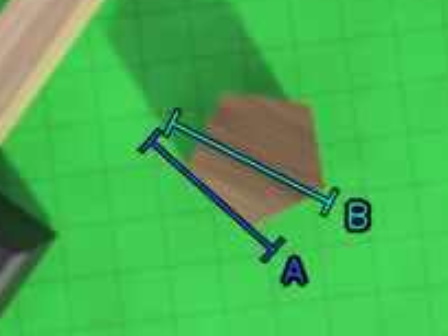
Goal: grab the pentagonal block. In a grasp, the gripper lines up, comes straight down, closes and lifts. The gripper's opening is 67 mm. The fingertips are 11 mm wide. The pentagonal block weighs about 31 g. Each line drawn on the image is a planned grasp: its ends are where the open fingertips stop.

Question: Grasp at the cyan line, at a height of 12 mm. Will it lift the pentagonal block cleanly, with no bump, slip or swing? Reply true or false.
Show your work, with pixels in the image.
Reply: Open fingertips: (171, 123) and (329, 202)
Way in: clear.
The fingers overlap it by 21 mm from their tips.
Width at the pads: 45 mm
Once gripped, the pads press on it head-on.
Weight: about 31 g
Center of mass: (255, 156), 4 mm horizontally from the middle of where it's gripped
The pads can hold that.
Answer: true
